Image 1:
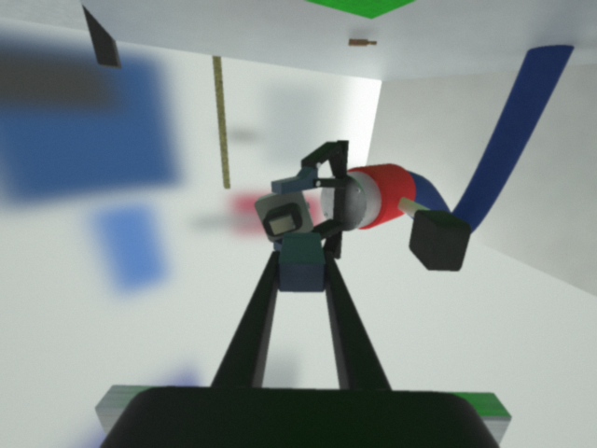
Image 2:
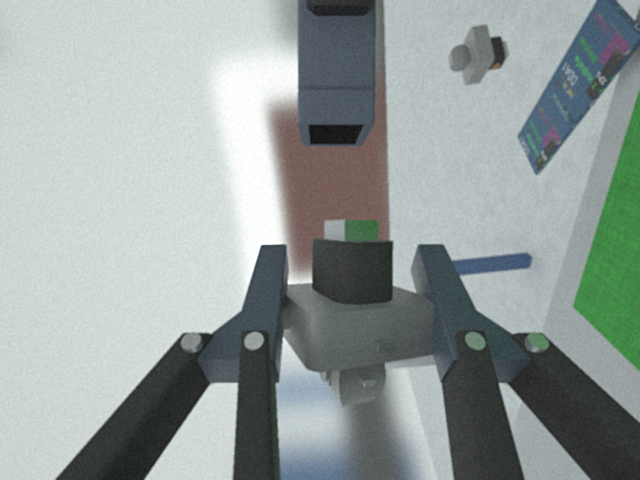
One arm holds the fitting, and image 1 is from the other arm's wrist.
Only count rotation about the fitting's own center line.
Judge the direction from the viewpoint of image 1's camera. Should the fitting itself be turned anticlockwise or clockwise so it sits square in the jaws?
clockwise
